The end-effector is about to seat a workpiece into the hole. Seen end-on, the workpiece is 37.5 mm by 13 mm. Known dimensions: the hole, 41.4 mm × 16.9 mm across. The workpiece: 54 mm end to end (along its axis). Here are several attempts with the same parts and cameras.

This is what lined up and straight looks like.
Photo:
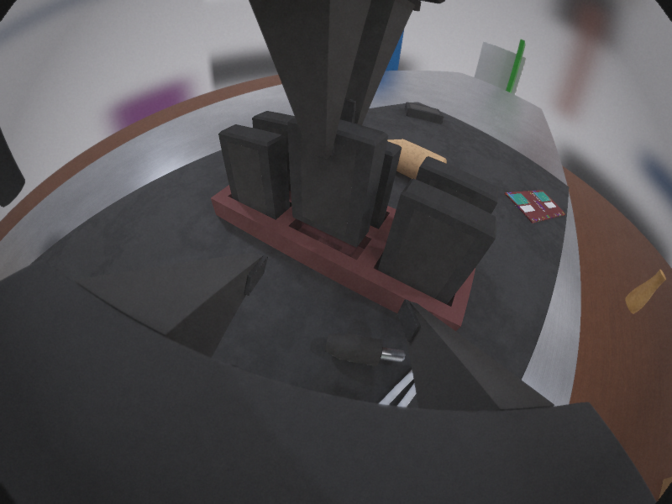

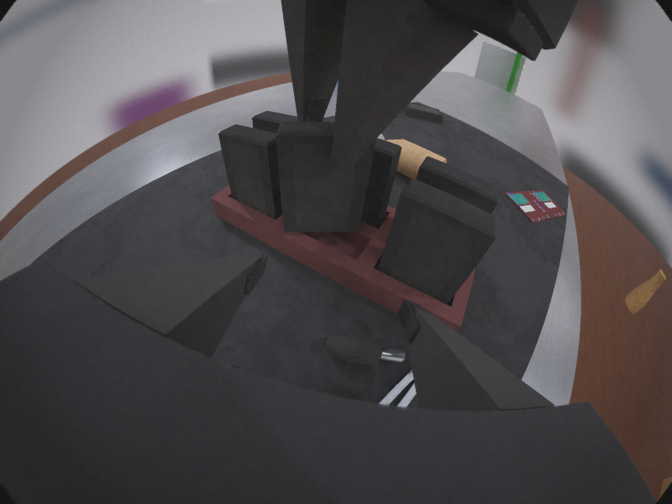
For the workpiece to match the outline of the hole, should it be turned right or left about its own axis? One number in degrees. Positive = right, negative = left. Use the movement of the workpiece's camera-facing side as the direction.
-34
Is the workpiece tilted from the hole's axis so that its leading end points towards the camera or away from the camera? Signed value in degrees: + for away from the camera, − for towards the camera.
1
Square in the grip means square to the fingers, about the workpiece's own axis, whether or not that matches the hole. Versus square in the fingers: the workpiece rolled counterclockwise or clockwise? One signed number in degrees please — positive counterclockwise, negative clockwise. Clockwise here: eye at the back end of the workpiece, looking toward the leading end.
-30
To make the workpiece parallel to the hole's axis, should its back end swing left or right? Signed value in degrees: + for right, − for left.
0
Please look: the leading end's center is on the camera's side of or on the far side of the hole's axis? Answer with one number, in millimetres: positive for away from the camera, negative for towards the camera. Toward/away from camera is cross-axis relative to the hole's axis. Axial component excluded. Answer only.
3
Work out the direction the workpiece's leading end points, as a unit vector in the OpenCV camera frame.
[-0.07, 0.64, 0.77]
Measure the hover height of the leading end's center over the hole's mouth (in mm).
2 mm
